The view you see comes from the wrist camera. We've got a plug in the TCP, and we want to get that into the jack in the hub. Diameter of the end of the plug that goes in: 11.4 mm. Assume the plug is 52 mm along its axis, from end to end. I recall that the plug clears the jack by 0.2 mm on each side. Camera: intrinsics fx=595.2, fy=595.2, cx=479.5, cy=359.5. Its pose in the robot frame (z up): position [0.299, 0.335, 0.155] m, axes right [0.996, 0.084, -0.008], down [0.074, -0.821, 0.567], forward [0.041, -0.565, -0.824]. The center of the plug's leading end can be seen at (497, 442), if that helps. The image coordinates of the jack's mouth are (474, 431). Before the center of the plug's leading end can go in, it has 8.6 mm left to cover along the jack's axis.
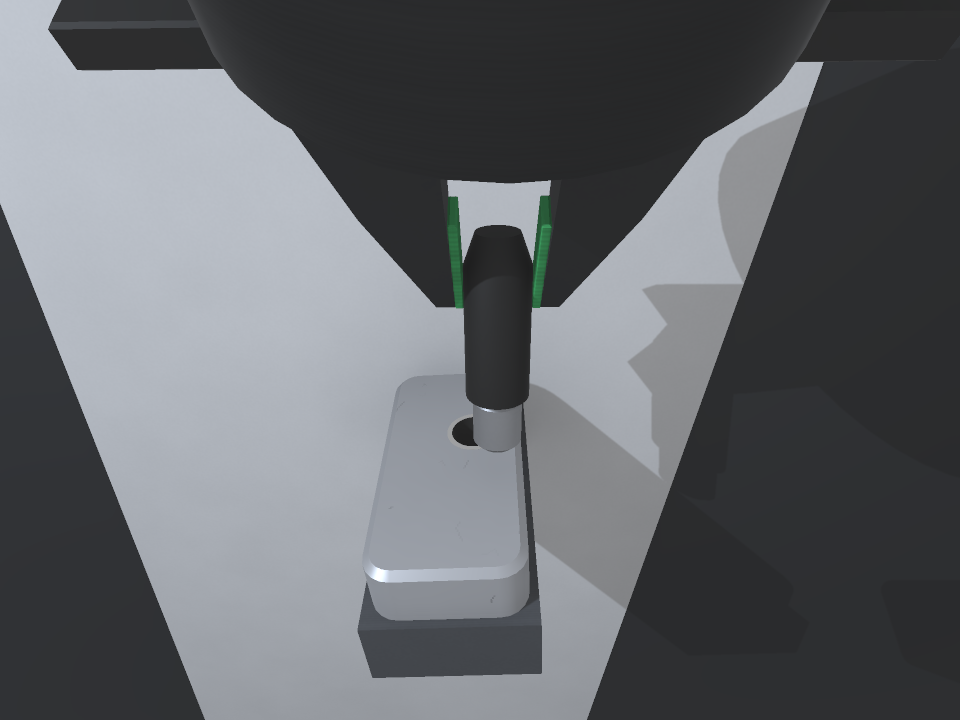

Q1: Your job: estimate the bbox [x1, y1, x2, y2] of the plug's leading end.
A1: [480, 433, 513, 452]
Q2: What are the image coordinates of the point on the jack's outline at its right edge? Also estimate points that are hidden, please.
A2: (495, 429)
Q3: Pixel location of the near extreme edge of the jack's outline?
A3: (474, 446)
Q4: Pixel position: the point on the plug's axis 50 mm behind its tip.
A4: (497, 238)
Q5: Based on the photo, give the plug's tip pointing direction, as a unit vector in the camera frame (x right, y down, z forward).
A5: [0.01, 0.88, 0.47]
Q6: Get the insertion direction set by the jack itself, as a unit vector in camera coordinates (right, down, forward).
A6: [0.06, 0.82, 0.57]
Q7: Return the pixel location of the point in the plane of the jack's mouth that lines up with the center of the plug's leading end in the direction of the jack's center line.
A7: (498, 468)
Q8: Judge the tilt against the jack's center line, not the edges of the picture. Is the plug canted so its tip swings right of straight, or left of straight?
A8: Left
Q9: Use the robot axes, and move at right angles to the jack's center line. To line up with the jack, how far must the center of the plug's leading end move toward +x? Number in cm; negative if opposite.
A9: -0.64
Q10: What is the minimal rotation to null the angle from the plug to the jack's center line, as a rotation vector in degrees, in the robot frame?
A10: [6, 1, 3]
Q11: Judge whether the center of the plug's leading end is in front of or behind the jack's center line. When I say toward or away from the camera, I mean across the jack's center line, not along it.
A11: in front
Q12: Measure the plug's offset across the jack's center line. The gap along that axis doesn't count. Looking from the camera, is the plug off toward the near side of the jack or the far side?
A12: Near side
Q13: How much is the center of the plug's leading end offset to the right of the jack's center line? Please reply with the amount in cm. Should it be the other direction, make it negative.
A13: 0.56
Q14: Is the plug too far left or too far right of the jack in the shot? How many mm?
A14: Right, 5.6 mm
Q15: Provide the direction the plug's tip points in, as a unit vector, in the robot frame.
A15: [0.10, -0.99, 0.11]
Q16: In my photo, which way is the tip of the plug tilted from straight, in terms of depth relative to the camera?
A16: Toward the camera
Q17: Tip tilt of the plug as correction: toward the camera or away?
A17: As correction, the tip should be tilted 6° away from the camera.
